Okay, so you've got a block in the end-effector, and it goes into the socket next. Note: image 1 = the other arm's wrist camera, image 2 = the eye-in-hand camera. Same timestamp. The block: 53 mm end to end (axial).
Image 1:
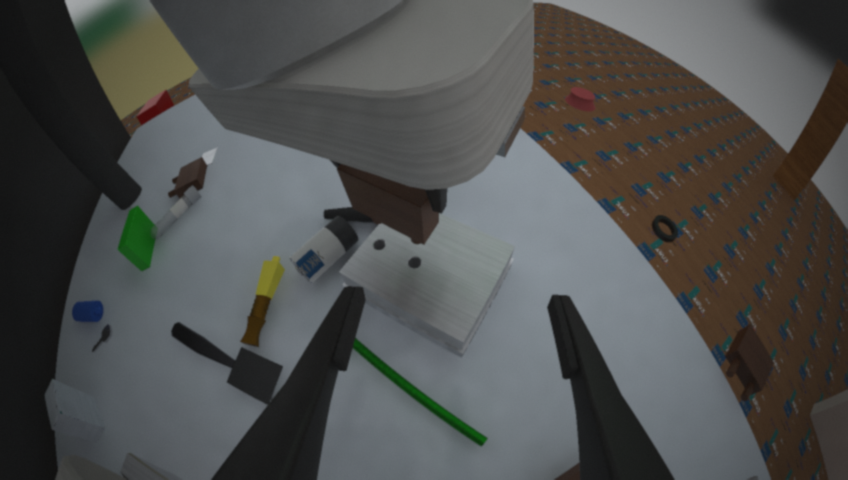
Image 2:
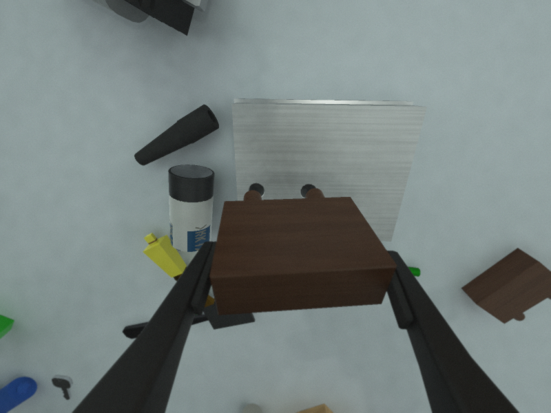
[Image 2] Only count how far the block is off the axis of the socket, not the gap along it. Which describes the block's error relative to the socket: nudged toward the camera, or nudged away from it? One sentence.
It's nudged toward the camera.
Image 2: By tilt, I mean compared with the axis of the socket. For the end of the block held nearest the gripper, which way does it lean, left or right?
right
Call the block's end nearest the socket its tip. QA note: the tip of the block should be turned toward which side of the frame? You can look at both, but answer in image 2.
Right
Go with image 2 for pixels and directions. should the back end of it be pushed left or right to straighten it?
left
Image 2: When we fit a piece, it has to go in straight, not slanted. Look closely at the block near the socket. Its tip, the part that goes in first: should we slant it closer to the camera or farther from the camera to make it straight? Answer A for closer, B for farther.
B
